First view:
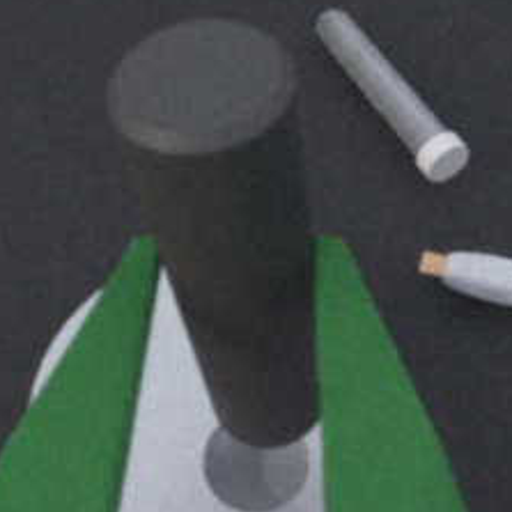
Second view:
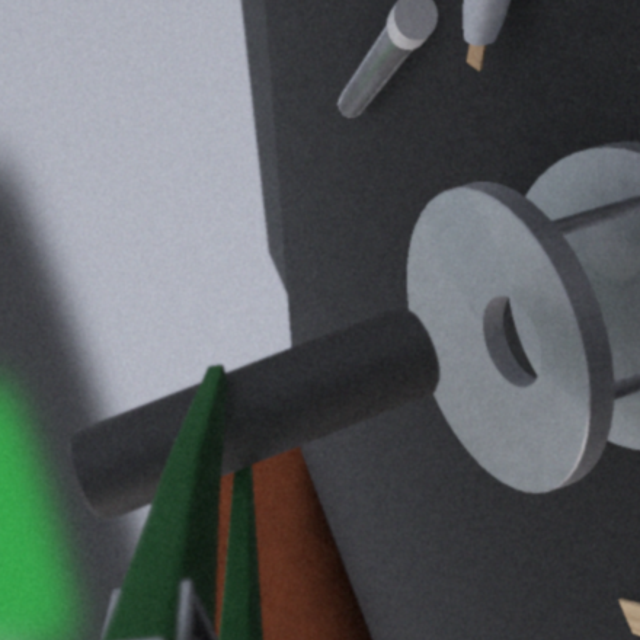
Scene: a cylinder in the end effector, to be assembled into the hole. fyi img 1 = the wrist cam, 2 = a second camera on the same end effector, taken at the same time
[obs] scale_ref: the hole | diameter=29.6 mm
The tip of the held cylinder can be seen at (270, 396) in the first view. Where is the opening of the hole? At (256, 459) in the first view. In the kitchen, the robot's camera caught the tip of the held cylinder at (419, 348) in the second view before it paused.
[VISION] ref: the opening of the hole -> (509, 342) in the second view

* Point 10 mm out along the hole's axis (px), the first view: (255, 444)
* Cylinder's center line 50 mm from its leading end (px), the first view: (246, 287)
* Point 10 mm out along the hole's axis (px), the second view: (480, 351)
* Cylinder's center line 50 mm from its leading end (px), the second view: (269, 406)
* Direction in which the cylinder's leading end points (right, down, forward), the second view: [0.93, -0.36, 0.02]
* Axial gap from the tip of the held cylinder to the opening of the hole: 27 mm
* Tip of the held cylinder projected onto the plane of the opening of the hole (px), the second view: (500, 322)
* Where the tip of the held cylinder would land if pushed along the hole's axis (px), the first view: (272, 440)
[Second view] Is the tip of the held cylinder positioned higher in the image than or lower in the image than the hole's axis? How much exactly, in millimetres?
Higher, 7 mm
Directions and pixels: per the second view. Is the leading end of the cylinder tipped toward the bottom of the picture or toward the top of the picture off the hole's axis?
Up
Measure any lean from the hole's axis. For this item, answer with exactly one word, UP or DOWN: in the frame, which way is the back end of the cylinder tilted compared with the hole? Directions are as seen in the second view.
DOWN
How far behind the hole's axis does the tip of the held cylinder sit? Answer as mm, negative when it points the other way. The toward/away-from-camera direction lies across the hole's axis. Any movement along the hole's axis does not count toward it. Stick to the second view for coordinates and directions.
2
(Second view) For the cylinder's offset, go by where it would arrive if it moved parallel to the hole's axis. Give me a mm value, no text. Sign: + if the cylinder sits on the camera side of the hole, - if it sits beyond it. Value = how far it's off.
-2
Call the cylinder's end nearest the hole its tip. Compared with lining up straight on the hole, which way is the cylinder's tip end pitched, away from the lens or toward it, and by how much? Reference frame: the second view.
Toward the lens, 3°
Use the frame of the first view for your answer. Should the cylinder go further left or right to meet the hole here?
left
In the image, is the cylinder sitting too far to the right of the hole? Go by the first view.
Yes
